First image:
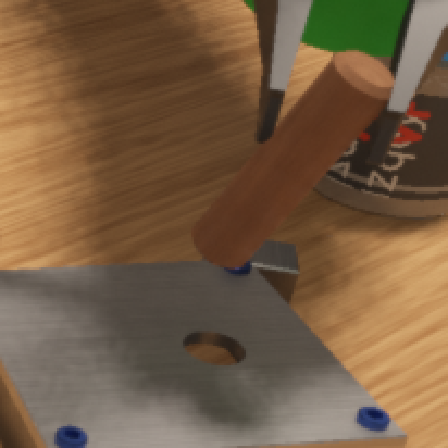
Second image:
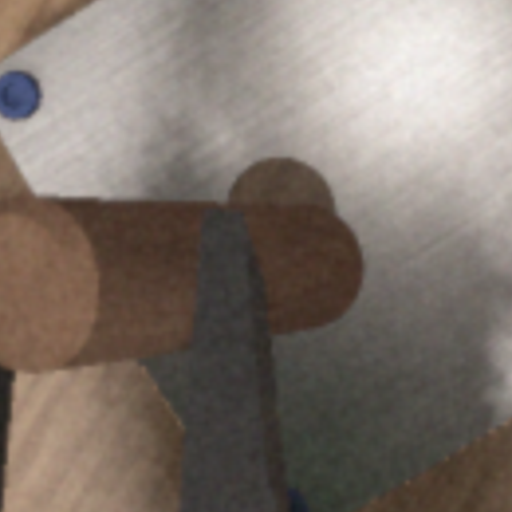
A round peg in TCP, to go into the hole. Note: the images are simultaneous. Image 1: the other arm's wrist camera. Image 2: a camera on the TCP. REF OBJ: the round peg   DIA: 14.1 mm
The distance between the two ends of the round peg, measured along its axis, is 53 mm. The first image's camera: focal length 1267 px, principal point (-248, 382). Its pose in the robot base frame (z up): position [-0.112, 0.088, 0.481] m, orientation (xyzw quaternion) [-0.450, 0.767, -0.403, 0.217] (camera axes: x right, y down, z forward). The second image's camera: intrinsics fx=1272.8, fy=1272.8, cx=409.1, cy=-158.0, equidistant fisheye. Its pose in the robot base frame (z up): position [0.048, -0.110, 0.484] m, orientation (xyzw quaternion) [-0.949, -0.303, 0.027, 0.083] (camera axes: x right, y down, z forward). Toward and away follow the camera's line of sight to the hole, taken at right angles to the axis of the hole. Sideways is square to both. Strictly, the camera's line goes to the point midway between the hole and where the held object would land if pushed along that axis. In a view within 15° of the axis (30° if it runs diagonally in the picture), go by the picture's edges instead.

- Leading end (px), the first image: (214, 250)
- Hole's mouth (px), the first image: (214, 347)
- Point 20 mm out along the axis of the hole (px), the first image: (235, 274)
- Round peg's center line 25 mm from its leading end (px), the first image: (283, 170)
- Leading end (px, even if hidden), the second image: (311, 265)
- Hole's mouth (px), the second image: (280, 211)
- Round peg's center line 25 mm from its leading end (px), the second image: (197, 274)
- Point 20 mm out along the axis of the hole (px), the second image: (263, 230)
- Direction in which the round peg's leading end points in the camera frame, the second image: [0.36, 0.26, 0.89]
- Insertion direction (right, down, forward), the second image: [0.00, 0.17, 0.98]
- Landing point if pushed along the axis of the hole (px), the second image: (325, 238)
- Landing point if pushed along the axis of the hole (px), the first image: (191, 334)
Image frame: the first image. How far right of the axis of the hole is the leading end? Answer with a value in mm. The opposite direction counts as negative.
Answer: -5.8
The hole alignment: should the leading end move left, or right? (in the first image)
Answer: Right
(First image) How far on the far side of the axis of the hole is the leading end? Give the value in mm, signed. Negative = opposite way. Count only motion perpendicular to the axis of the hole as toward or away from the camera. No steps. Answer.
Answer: 3.5
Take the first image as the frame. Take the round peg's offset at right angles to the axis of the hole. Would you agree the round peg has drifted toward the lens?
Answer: No
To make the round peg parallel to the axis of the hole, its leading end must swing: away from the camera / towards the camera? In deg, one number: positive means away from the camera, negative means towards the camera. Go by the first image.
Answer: -6
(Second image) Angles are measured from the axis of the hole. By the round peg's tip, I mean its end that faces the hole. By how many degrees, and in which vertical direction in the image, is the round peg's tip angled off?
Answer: 6° down
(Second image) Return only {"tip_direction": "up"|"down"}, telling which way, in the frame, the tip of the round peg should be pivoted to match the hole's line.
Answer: {"tip_direction": "up"}
